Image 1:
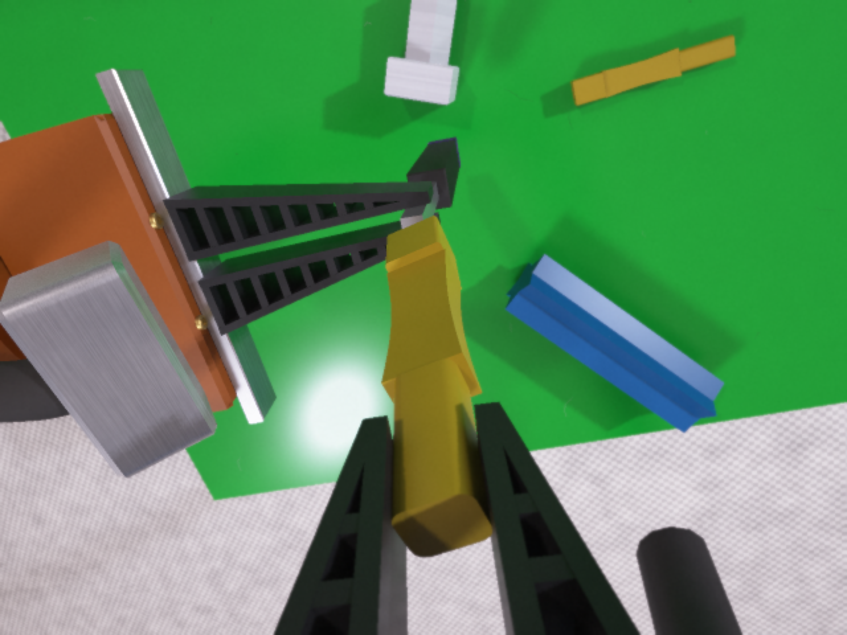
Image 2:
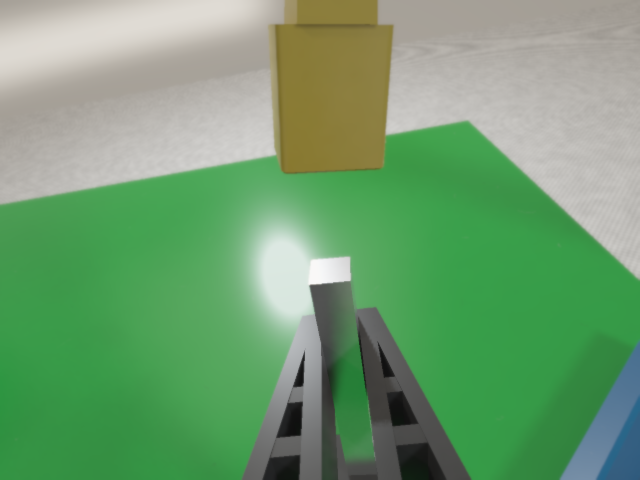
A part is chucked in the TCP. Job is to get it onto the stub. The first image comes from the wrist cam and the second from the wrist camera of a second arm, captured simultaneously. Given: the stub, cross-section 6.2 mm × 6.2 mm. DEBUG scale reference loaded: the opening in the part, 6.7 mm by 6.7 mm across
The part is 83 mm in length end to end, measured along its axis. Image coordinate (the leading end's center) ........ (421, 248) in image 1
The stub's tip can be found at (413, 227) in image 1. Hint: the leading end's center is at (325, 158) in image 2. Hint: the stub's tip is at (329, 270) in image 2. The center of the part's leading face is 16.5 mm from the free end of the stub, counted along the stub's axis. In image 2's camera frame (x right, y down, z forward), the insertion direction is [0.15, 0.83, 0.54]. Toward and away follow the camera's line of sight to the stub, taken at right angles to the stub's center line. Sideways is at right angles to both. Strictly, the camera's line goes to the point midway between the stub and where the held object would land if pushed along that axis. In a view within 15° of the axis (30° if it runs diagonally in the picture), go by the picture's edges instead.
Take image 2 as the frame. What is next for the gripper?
Tilt the part's tail end 9° left and 5° toward the camera, pivoting on its leading end. Turn it 13° clockwise, as seen from its tail end. Move the part 1.8 mm left and 3.4 mm toward the camera. Then slide it straight on.
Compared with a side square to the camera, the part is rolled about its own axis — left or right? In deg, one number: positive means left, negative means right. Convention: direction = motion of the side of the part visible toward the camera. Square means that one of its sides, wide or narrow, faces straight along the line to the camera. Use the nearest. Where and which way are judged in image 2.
-11
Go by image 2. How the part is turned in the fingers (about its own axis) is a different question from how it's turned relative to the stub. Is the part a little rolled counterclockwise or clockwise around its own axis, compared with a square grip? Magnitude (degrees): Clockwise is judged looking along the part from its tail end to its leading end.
counterclockwise, 16°
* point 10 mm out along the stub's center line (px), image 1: (409, 237)
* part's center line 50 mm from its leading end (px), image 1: (430, 366)
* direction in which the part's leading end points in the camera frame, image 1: [-0.04, -0.53, 0.85]
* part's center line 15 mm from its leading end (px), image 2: (325, 36)
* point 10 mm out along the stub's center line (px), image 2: (320, 212)
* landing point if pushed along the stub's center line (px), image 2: (339, 255)
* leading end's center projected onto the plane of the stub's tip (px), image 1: (427, 231)
